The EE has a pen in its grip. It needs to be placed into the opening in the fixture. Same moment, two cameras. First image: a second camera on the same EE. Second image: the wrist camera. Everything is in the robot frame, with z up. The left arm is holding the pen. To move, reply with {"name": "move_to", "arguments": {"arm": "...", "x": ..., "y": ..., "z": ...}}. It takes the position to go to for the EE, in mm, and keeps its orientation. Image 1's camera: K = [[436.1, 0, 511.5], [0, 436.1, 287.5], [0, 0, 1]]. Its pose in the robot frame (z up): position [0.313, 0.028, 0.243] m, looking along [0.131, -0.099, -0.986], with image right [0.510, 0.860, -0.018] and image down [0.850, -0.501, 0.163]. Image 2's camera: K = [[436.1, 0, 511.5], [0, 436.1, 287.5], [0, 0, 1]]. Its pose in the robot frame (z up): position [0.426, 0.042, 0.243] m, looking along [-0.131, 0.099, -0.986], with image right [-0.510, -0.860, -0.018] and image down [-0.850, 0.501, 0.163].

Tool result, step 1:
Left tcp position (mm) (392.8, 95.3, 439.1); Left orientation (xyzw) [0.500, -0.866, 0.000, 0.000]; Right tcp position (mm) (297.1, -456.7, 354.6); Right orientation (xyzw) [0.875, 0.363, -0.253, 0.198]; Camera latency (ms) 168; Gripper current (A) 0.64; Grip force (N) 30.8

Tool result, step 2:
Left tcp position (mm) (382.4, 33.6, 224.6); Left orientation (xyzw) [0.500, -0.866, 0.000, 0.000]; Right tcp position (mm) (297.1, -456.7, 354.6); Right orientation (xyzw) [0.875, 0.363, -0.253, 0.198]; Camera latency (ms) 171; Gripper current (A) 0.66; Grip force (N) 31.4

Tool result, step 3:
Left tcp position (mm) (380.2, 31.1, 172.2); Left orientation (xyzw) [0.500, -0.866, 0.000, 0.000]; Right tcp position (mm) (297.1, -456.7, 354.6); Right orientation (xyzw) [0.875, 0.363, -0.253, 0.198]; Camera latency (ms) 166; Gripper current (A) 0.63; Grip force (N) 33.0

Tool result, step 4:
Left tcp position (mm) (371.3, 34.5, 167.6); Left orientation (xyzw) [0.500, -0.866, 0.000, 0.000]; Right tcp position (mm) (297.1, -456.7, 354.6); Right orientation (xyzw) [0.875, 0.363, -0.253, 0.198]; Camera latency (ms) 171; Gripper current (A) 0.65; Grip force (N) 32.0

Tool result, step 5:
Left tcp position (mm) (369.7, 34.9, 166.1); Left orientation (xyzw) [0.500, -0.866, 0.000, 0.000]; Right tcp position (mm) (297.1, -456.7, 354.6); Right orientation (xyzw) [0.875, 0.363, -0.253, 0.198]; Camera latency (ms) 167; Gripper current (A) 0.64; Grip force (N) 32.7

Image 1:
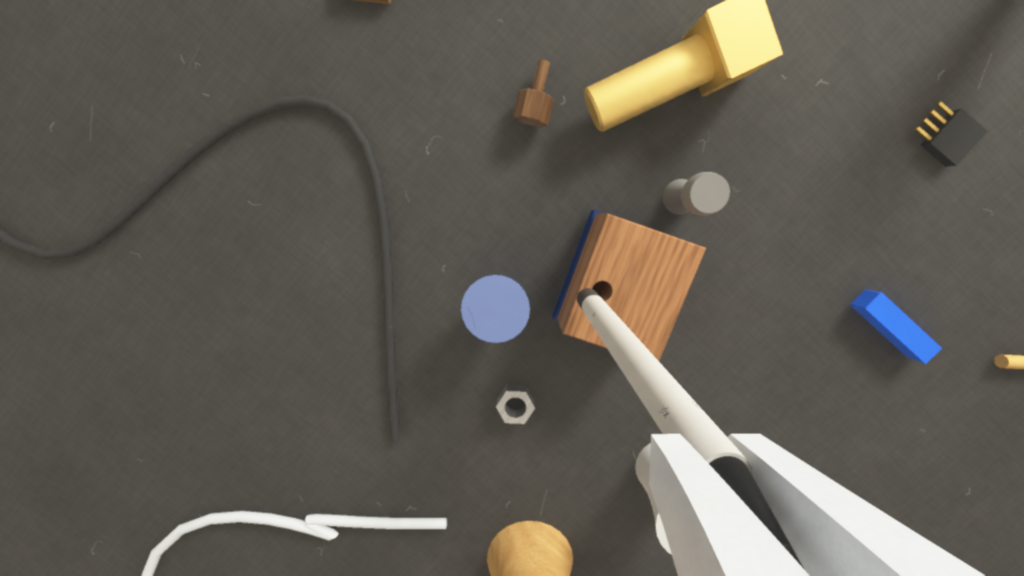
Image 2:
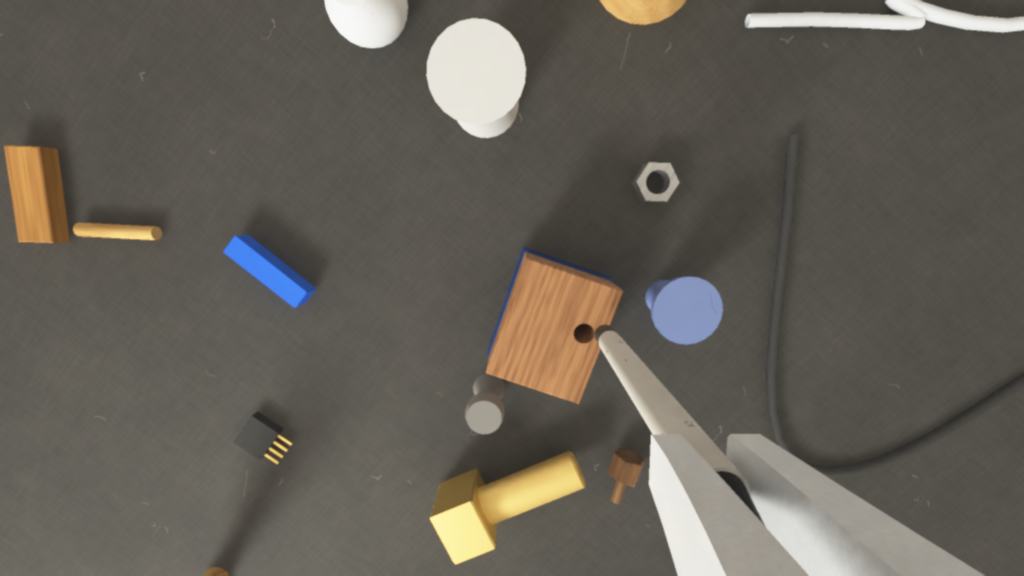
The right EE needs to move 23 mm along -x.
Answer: {"name": "move_to", "arguments": {"arm": "right", "x": 274.1, "y": -456.7, "z": 354.6}}
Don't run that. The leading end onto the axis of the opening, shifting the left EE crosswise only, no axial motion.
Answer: {"name": "move_to", "arguments": {"arm": "left", "x": 372.4, "y": 42.9, "z": 166.1}}
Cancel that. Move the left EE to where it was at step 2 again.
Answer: {"name": "move_to", "arguments": {"arm": "left", "x": 382.4, "y": 33.6, "z": 224.6}}
